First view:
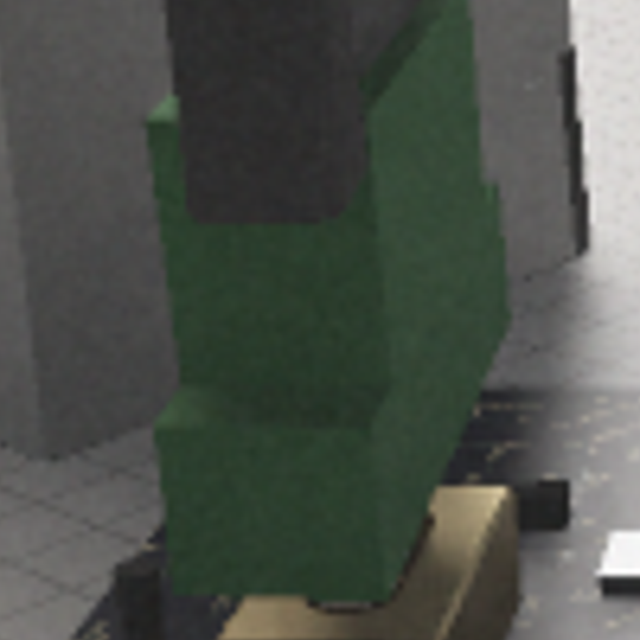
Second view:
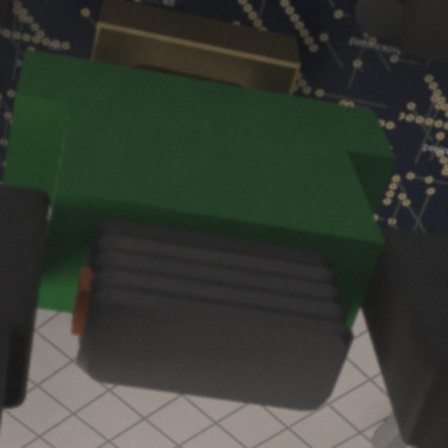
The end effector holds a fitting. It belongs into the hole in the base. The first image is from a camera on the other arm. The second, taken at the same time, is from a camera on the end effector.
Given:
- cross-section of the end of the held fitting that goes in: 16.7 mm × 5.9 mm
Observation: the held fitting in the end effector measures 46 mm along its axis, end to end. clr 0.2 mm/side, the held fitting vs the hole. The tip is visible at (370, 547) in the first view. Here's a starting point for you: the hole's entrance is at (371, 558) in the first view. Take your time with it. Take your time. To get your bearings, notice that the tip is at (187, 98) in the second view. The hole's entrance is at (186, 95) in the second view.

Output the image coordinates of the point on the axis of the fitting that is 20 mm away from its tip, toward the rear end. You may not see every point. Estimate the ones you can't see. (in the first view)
(342, 265)
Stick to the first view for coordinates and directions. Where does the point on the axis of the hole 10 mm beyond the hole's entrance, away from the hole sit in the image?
(356, 414)
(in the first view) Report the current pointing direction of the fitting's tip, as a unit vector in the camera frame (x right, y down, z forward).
[0.10, 0.97, 0.21]
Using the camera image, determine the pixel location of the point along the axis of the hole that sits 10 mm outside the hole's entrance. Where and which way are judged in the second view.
(184, 136)
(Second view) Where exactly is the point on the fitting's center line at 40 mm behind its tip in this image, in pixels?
(210, 310)
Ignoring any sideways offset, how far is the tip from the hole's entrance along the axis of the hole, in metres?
0.001 m
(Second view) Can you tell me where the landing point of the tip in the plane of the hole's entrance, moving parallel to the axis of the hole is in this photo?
(187, 95)
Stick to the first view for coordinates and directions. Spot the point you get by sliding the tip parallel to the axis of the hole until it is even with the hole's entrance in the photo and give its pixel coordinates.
(371, 558)
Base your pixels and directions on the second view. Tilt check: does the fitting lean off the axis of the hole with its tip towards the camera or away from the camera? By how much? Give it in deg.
away, 1°
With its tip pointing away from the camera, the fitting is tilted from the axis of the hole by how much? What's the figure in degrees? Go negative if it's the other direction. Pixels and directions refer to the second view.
1
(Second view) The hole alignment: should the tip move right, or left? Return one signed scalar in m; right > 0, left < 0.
0.000
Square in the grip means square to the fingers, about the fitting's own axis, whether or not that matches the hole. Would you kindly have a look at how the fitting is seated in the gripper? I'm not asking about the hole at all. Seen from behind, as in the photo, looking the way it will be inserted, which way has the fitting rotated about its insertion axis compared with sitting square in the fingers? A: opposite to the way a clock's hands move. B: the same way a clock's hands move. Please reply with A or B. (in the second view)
B
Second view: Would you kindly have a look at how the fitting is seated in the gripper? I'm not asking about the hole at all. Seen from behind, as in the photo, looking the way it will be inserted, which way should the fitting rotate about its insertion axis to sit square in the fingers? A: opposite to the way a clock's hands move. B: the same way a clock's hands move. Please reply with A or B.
A
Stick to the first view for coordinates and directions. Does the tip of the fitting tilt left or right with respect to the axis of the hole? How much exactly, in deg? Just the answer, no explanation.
0°
